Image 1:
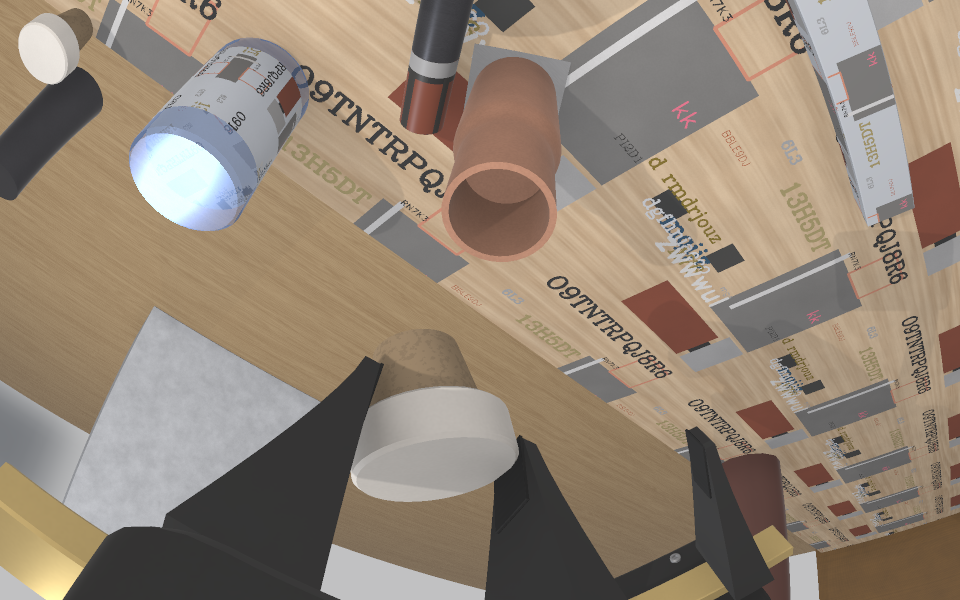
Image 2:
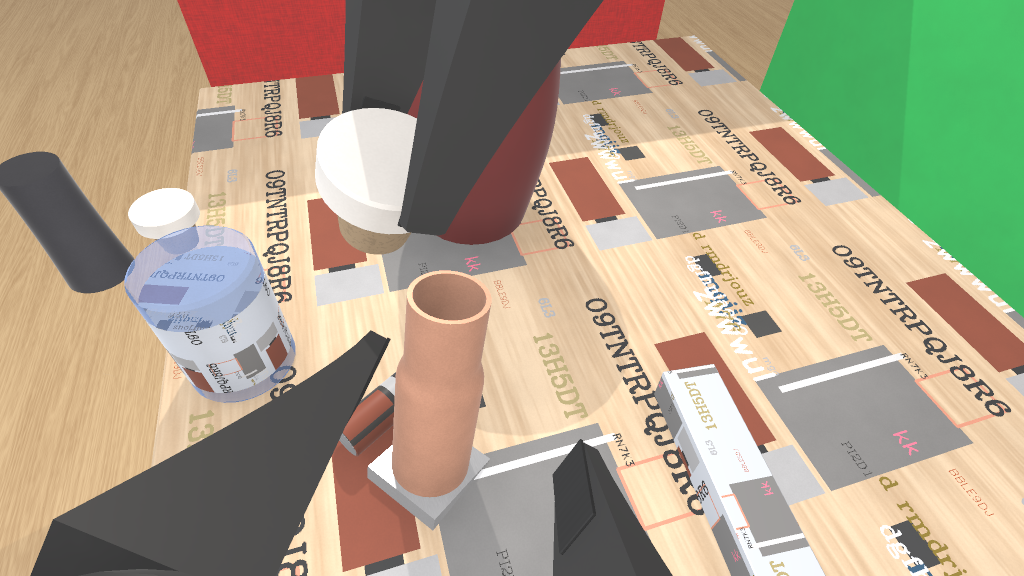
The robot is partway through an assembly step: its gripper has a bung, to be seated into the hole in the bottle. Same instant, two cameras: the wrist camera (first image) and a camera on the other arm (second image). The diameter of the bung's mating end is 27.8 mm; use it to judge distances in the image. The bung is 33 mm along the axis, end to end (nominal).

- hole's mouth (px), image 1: (498, 214)
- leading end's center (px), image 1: (415, 355)
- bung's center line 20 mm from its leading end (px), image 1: (427, 423)
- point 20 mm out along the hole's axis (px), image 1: (493, 254)
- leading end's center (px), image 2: (374, 226)
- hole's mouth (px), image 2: (449, 295)
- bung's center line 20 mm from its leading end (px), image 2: (383, 185)
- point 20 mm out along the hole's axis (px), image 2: (454, 253)
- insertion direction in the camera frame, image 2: [-0.16, 0.78, 0.60]
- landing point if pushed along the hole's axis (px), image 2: (373, 307)
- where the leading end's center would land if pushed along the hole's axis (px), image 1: (436, 274)
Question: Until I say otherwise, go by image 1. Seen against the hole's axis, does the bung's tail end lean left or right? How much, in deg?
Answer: 19 degrees right
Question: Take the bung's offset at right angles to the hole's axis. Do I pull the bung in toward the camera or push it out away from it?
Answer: Pull it in toward the camera, 25.5 mm.
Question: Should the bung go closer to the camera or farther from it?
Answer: Closer
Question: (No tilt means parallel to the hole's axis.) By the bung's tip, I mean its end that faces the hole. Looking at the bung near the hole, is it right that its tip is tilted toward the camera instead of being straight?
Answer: Yes
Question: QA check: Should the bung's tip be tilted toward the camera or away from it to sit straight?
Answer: The tip should be tilted 8° away from the camera.
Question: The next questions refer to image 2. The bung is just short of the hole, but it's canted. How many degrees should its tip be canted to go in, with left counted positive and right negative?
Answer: -9°
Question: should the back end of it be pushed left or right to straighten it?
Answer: left
